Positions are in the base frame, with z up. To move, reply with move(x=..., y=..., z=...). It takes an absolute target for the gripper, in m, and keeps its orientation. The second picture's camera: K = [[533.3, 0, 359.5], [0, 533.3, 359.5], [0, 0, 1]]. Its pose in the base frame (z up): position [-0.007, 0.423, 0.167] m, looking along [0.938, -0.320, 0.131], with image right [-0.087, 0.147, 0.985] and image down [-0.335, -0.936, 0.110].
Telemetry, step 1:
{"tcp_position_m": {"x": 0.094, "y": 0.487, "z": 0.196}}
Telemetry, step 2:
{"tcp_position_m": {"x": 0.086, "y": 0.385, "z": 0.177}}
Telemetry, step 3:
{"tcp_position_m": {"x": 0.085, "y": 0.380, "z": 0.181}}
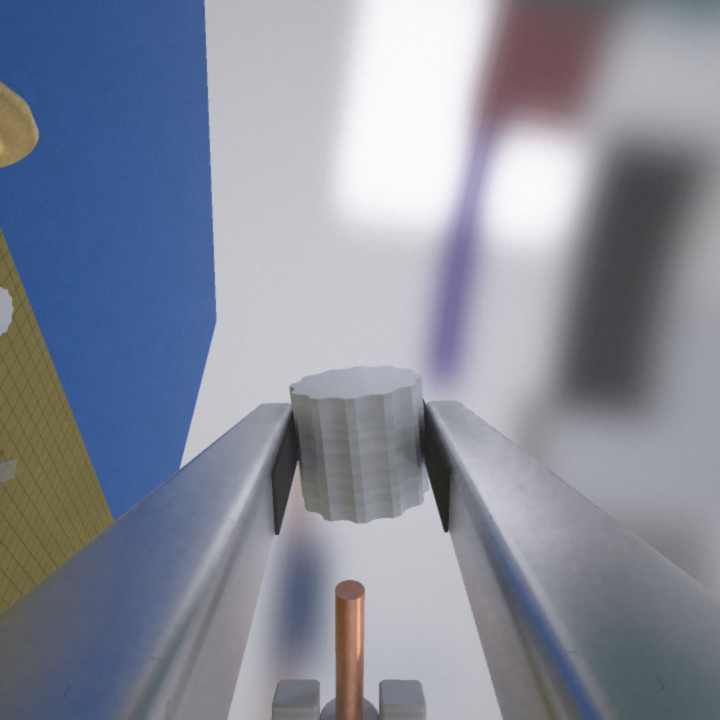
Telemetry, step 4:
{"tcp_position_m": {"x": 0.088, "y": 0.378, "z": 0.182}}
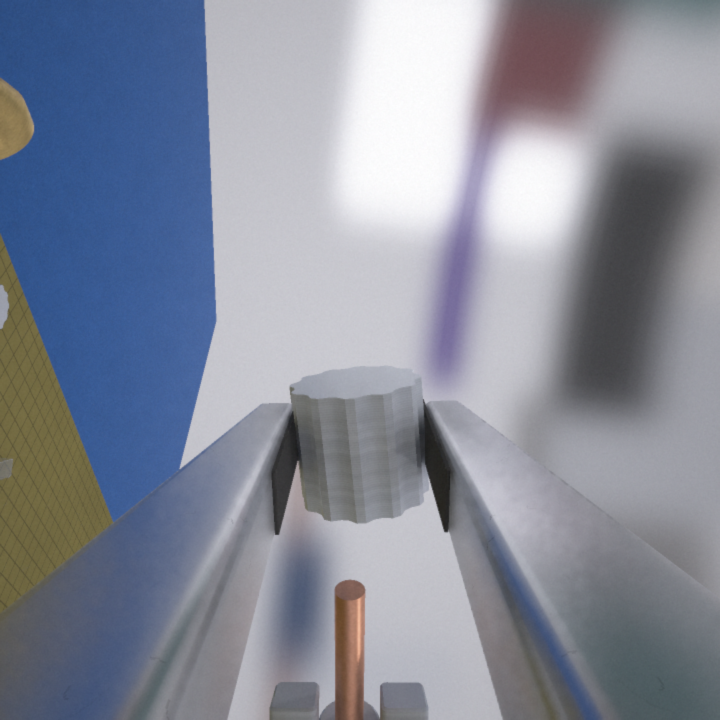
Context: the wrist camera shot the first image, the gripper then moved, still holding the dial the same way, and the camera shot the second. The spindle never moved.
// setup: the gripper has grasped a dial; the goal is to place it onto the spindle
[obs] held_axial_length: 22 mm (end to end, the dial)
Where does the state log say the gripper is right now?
{"x": 0.088, "y": 0.378, "z": 0.182}
